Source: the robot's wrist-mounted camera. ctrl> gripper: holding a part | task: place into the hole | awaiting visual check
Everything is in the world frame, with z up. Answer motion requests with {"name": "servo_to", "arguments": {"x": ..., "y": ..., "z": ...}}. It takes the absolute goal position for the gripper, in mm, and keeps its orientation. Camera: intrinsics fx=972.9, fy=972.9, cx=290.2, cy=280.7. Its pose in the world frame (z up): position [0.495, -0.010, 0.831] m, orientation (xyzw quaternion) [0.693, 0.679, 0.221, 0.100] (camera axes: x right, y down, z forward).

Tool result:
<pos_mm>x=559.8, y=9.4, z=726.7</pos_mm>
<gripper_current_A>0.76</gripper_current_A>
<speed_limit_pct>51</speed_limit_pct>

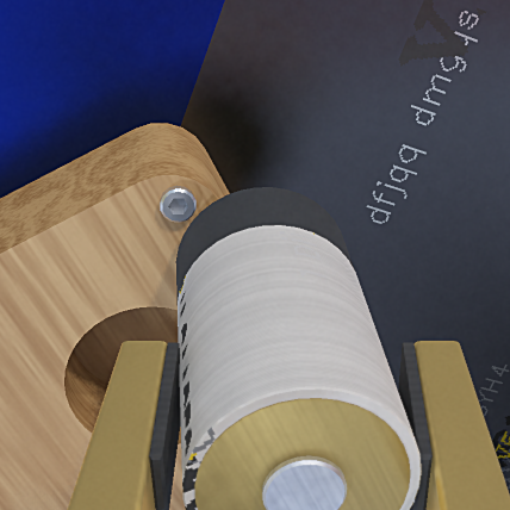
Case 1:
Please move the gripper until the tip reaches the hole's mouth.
{"name": "servo_to", "arguments": {"x": 580.4, "y": -8.2, "z": 724.7}}
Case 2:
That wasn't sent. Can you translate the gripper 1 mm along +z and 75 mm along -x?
{"name": "servo_to", "arguments": {"x": 484.8, "y": 9.4, "z": 727.7}}
